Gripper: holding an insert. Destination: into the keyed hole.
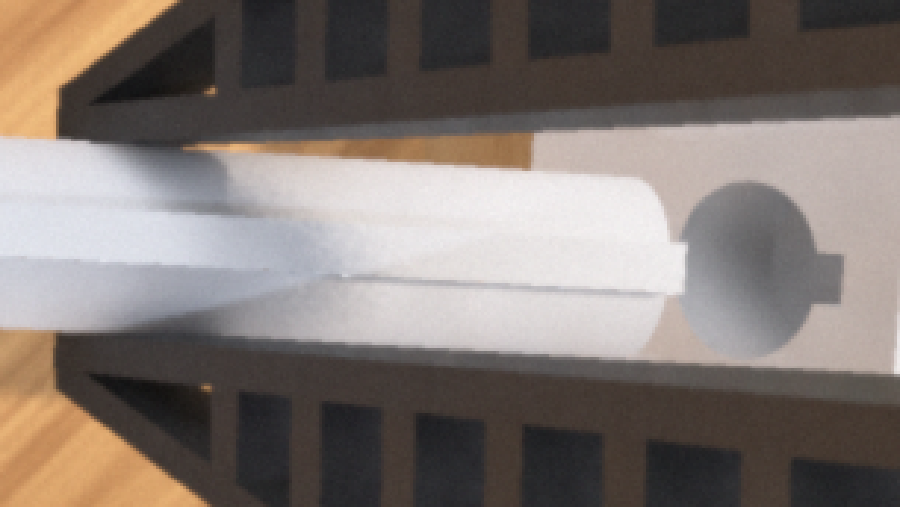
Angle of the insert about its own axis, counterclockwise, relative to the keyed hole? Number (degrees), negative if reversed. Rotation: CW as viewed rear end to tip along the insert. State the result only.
4
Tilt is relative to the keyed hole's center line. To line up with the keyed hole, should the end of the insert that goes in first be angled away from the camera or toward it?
away
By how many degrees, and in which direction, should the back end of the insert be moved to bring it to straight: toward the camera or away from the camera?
20°, toward the camera
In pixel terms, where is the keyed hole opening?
(743, 269)
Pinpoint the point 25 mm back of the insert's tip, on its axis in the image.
(332, 250)
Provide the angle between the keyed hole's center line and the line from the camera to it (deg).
40
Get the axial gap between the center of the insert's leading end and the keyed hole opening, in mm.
13.6
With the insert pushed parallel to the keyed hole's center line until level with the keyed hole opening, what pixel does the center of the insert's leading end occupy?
(739, 267)
